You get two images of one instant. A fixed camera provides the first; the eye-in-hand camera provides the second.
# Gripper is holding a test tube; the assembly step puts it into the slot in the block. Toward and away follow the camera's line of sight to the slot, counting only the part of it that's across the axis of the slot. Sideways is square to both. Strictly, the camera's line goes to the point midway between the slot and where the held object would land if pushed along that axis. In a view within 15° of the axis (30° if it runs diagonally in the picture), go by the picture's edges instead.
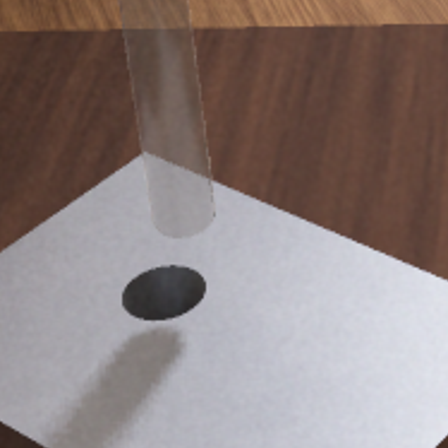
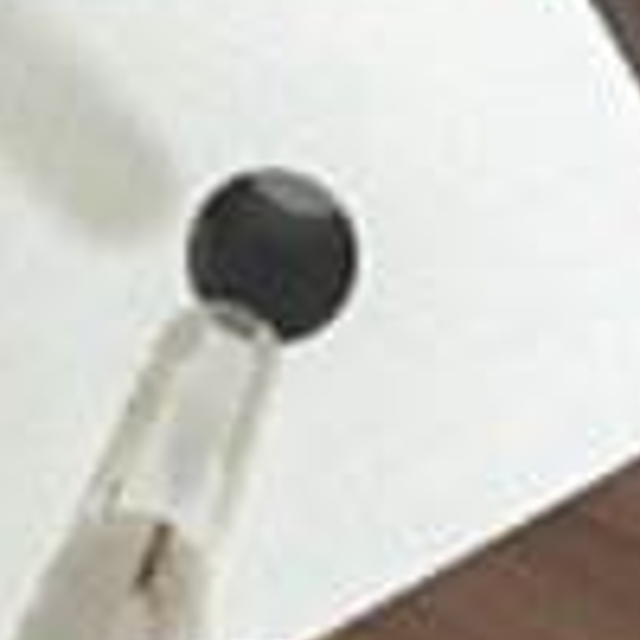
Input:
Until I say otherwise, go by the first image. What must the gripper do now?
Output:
Move the test tube 4.2 mm left and 1.5 mm farther from the camera. Then slide it straight in.
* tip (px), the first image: (184, 220)
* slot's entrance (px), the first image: (164, 292)
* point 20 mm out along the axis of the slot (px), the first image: (146, 176)
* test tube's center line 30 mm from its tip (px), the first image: (158, 32)
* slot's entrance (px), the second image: (272, 256)
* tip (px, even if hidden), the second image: (217, 367)
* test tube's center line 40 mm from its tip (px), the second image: (132, 586)
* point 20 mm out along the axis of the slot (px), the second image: (242, 336)
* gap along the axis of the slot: 12.8 mm
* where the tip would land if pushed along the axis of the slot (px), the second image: (238, 314)
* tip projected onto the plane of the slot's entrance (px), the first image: (195, 293)
